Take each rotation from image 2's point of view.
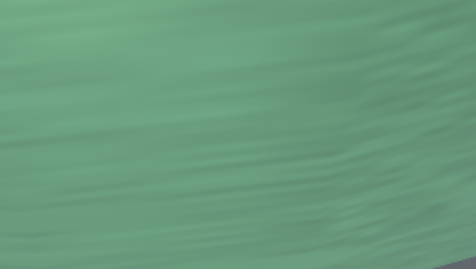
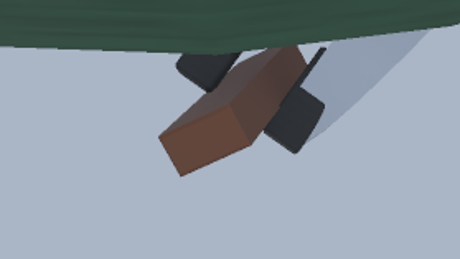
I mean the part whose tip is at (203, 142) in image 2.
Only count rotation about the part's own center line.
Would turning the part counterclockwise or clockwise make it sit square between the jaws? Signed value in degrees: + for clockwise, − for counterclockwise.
-29
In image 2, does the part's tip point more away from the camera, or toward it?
Toward
